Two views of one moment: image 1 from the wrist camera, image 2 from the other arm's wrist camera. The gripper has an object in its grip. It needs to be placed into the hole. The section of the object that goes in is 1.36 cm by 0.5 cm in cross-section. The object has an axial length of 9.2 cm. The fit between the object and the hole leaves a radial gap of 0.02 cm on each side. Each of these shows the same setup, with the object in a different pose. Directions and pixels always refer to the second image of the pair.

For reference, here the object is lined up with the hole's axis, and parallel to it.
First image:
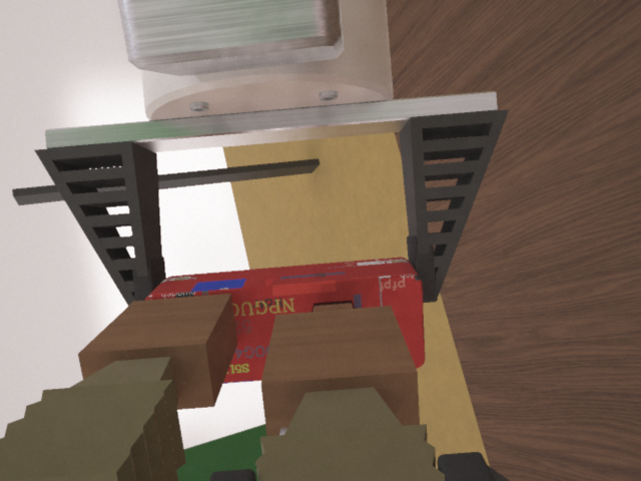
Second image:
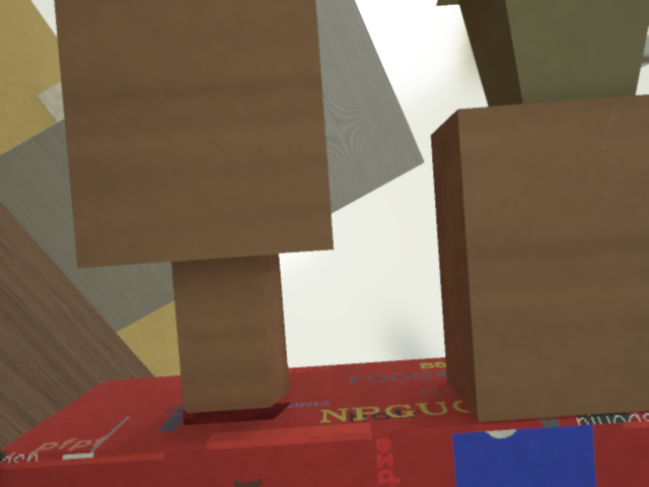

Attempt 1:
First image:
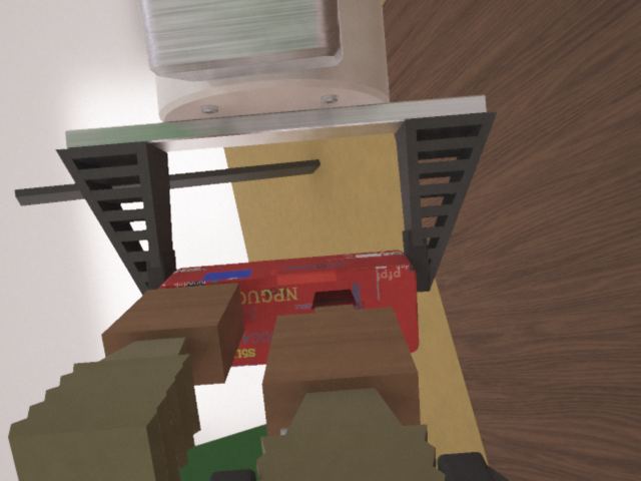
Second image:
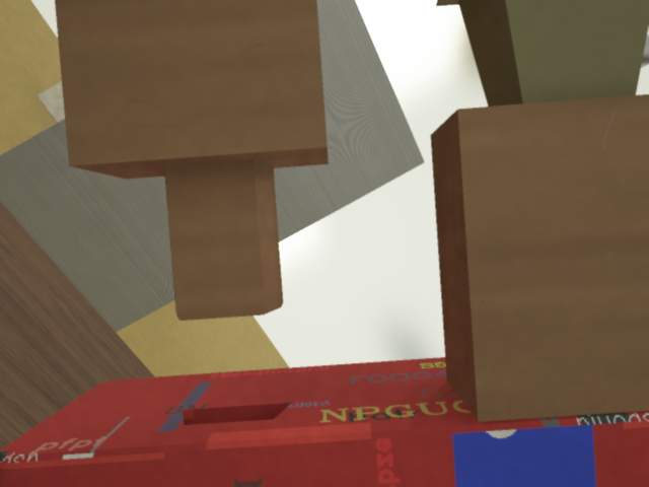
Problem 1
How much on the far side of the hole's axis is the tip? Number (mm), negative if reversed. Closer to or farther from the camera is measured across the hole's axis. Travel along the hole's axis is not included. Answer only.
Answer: 0
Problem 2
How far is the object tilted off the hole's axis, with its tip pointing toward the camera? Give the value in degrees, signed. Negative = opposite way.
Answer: 0
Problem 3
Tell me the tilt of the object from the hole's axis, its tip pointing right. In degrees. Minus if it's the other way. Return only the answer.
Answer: 0
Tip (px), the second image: (225, 314)
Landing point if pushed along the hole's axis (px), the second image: (233, 413)
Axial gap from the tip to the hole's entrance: 12 mm

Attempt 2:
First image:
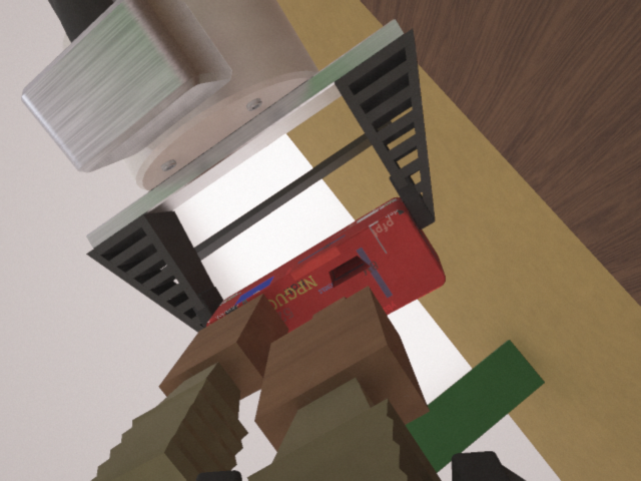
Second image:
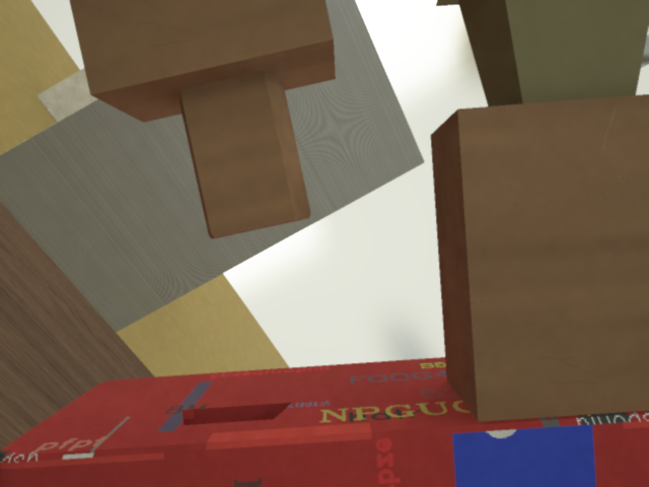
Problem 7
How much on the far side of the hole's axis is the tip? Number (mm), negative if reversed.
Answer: +1
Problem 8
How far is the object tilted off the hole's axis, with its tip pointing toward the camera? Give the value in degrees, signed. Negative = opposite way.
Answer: +2
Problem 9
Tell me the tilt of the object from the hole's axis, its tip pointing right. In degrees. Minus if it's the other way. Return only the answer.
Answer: +8
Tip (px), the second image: (257, 228)
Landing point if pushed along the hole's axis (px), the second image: (270, 405)
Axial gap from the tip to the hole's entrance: 22 mm

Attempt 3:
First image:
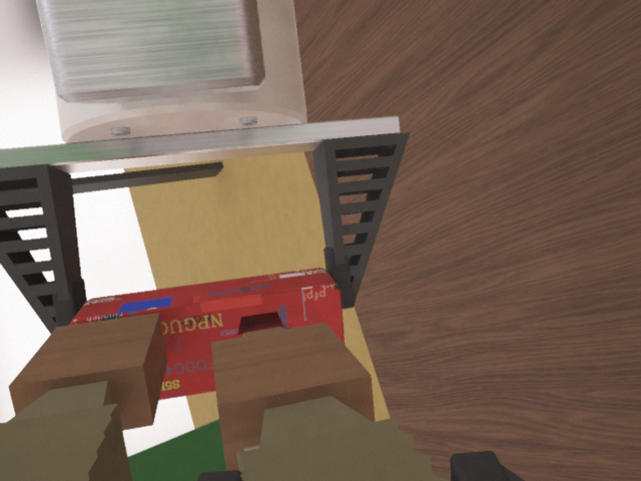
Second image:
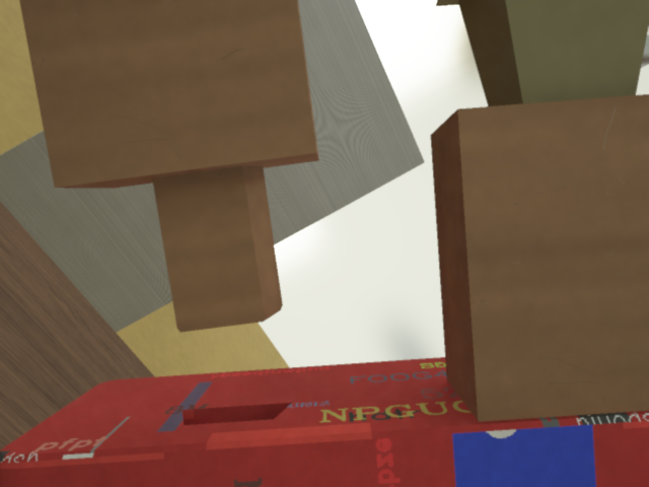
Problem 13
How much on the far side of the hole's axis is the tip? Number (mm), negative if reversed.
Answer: 0
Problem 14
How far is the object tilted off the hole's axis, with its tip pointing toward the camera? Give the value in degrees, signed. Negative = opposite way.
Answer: -4
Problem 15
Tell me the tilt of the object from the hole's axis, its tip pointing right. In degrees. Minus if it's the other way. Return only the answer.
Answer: +4
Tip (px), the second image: (225, 321)
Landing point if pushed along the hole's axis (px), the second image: (233, 413)
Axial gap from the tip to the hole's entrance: 11 mm

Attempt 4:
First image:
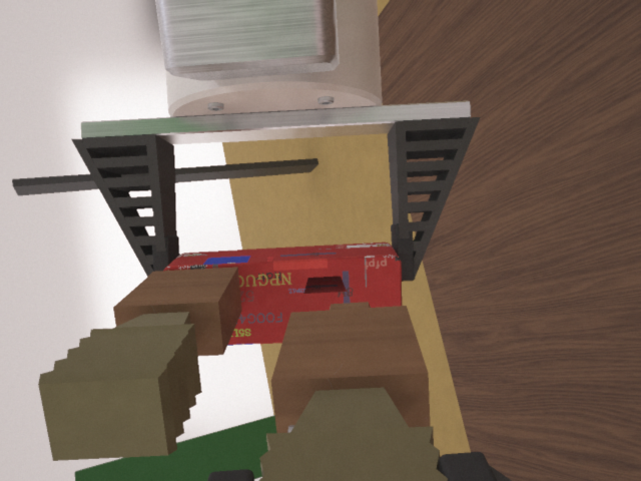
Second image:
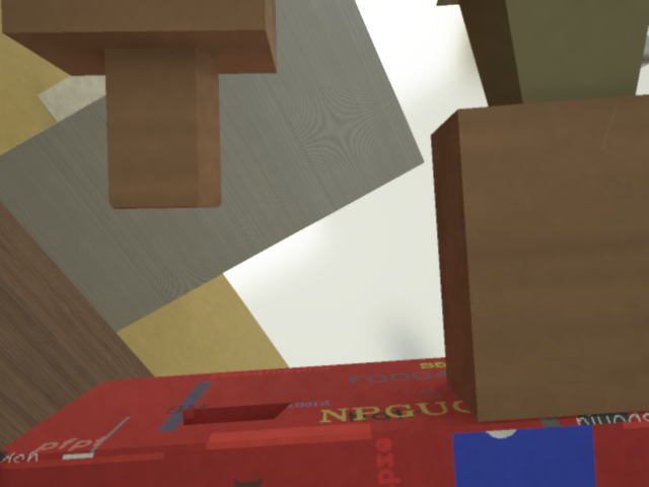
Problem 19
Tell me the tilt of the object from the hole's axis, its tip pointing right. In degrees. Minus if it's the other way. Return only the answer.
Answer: -3
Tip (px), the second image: (160, 207)
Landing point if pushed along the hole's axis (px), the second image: (178, 418)
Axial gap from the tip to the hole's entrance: 26 mm
